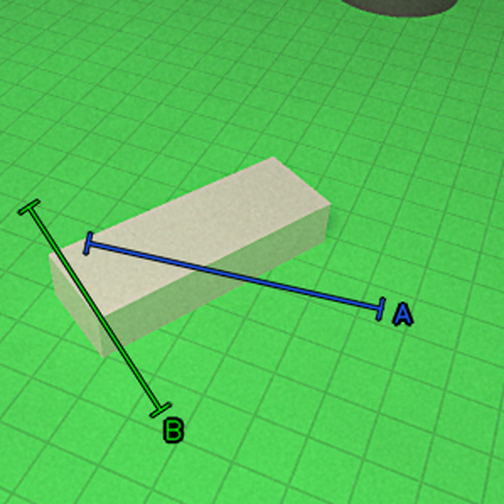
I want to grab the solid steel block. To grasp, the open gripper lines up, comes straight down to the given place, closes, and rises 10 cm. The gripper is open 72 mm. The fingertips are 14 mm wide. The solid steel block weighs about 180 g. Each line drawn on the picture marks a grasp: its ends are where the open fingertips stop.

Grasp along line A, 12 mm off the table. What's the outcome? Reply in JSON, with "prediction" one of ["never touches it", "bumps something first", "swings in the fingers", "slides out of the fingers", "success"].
{"prediction": "bumps something first"}
